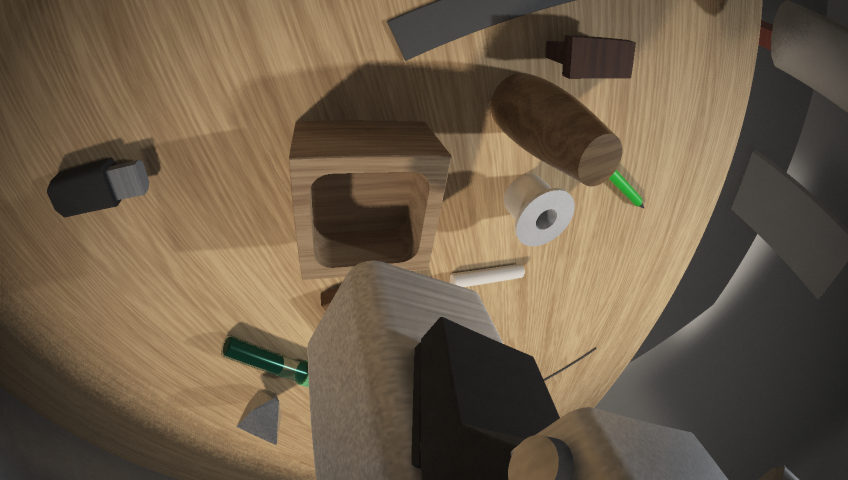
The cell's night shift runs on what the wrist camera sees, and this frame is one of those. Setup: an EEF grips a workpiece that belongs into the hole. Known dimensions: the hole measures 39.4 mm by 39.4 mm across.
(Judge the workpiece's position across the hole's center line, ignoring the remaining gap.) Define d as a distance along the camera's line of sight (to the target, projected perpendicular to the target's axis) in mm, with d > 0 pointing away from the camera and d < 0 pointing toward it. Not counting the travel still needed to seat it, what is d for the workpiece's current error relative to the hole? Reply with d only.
1.7
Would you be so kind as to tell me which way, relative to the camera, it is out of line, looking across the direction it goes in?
Away from the camera
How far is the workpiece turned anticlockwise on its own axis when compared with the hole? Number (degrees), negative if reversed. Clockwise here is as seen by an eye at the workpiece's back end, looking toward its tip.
-25
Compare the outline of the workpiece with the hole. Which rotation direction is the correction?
Counterclockwise
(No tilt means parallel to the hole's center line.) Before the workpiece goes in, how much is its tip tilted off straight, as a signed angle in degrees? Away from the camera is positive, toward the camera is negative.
+4°
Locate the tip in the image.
(392, 326)
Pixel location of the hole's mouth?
(369, 223)
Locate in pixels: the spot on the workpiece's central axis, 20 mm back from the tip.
(409, 394)
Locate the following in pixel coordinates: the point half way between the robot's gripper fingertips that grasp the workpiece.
(411, 412)
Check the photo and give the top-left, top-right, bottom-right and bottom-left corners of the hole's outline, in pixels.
(308, 174), (432, 171), (416, 261), (315, 269)
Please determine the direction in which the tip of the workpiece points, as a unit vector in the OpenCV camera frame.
[-0.24, -0.59, 0.77]
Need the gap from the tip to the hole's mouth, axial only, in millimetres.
42.0 mm
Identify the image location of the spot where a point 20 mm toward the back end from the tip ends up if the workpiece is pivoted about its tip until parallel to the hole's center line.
(412, 396)
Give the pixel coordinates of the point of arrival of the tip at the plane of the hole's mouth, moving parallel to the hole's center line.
(368, 227)
